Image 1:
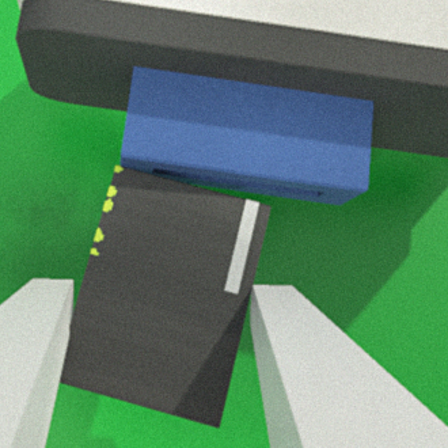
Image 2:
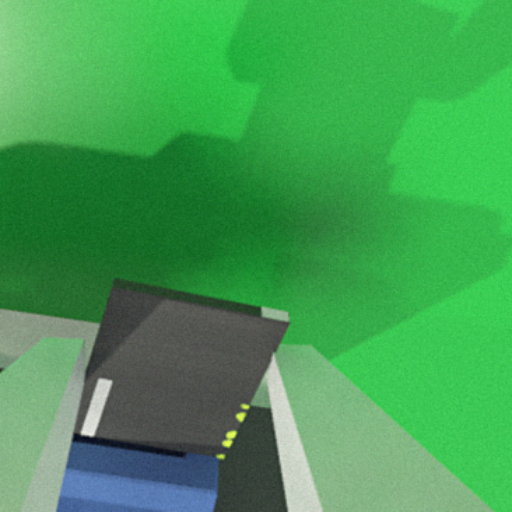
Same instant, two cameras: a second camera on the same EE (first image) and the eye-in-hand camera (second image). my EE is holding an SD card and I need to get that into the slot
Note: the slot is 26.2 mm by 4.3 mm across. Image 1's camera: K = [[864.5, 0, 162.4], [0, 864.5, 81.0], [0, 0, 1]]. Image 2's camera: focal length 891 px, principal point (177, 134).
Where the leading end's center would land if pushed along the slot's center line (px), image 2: (145, 446)
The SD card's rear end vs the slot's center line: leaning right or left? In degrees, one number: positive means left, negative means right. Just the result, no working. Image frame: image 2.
-8
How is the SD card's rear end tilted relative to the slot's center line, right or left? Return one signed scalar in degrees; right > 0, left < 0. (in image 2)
8
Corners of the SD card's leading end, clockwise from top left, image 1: (116, 164), (271, 205), (269, 208), (116, 167)
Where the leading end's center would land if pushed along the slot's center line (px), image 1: (194, 175)
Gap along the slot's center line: 0.0017 m
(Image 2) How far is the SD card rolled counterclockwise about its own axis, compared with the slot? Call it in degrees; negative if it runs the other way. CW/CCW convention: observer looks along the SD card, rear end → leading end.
4
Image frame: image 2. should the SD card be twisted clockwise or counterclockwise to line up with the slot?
clockwise
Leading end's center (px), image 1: (193, 186)
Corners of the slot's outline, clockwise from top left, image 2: (22, 410), (188, 434), (186, 458), (16, 433)
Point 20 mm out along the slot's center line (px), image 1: (222, 317)
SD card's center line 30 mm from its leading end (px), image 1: (139, 389)
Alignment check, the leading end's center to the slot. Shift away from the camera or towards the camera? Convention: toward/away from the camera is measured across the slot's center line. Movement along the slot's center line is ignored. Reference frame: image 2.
Away
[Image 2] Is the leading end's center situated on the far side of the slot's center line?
No
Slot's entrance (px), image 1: (237, 182)
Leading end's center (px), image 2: (146, 440)
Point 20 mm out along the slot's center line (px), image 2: (113, 347)
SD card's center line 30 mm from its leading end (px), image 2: (199, 310)
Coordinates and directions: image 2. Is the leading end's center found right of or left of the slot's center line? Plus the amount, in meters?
Right, 0.0067 m
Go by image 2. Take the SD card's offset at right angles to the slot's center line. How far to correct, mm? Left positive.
6.7 mm
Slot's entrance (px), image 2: (103, 434)
